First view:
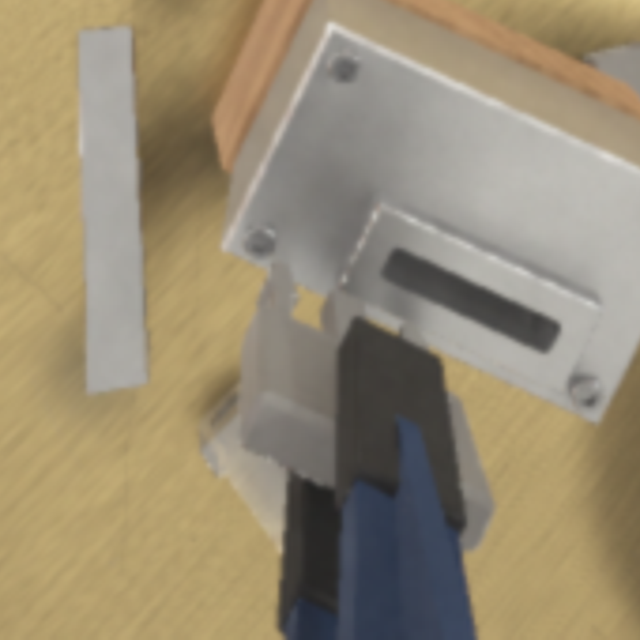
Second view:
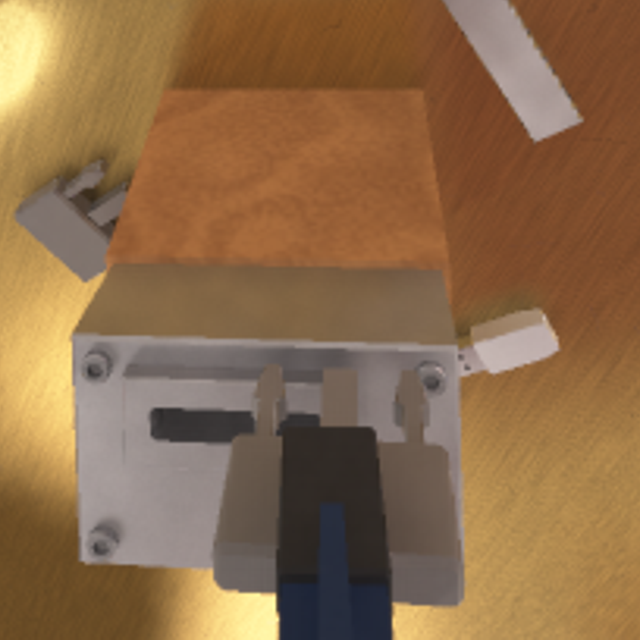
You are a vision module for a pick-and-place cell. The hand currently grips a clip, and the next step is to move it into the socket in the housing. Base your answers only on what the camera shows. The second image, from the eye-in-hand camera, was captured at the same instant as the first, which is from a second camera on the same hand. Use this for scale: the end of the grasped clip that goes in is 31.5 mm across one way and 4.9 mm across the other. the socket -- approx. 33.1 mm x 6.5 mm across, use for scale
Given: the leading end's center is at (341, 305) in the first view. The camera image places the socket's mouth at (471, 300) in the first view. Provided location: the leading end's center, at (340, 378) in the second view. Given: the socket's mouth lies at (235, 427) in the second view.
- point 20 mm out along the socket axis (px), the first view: (496, 392)
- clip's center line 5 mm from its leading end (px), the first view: (344, 323)
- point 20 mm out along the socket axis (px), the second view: (217, 513)
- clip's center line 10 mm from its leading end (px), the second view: (339, 422)
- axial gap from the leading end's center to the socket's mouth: 0.5 mm
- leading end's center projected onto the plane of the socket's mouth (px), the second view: (340, 377)
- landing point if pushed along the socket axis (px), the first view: (341, 303)
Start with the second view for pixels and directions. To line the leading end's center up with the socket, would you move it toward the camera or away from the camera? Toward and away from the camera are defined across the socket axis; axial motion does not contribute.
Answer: away
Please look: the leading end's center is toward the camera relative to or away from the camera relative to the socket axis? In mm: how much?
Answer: toward, 13.2 mm
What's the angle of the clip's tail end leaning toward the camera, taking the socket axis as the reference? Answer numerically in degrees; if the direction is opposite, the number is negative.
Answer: -6
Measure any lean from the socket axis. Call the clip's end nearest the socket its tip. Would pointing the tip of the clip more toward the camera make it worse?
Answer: Yes
